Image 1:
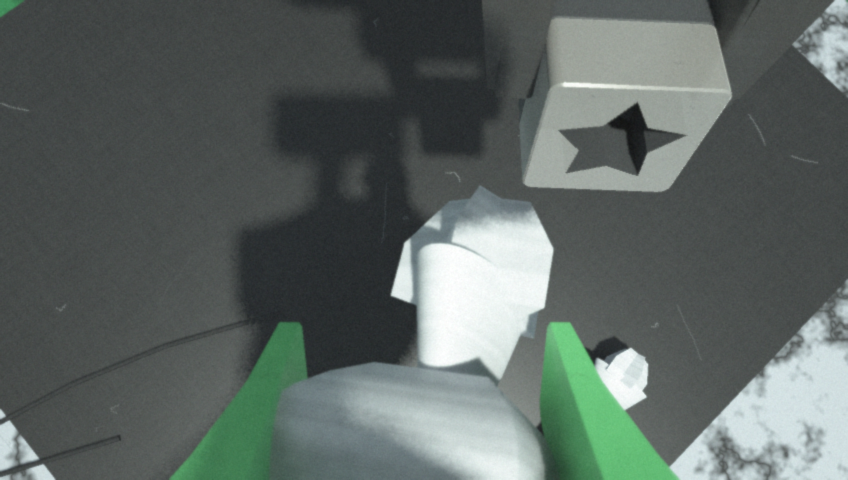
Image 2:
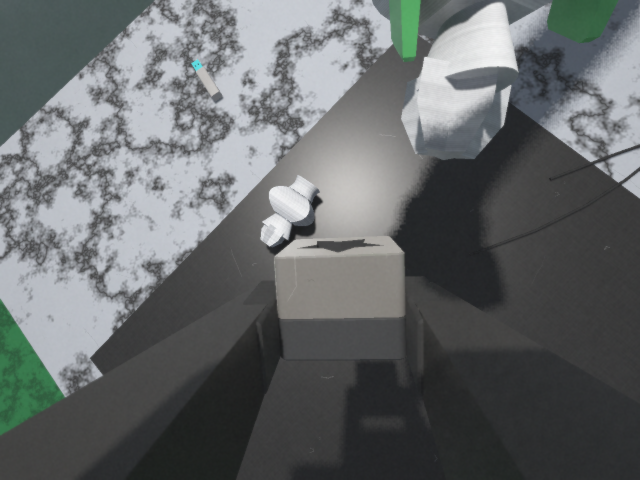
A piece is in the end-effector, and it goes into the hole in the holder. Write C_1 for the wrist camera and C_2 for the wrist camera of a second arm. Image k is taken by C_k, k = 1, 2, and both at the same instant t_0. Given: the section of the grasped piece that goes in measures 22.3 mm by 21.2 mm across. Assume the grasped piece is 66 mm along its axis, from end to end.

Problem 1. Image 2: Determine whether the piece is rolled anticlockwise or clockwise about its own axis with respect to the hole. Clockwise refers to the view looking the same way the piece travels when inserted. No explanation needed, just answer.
Anticlockwise
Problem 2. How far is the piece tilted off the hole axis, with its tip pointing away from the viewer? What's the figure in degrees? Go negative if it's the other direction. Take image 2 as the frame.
-4
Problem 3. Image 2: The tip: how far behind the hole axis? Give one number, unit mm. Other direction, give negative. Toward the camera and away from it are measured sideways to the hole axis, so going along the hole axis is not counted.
-9
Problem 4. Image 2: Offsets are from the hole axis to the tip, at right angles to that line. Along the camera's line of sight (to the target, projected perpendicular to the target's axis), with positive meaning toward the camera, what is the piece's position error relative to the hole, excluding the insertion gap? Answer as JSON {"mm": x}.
{"mm": 9}
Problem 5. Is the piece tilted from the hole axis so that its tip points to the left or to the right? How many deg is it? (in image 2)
Left, 11°
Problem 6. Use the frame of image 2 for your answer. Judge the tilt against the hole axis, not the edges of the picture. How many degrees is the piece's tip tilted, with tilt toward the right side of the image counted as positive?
-11°
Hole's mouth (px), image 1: (616, 145)
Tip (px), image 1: (492, 208)
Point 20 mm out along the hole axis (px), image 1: (629, 242)
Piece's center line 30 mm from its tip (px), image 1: (451, 404)
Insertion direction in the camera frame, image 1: [0.03, -0.89, 0.46]
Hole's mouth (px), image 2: (339, 244)
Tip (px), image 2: (444, 154)
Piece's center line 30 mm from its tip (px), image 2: (469, 13)
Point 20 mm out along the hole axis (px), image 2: (336, 169)
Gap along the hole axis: 21 mm
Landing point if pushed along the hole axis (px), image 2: (444, 248)
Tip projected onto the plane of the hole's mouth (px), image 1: (490, 99)
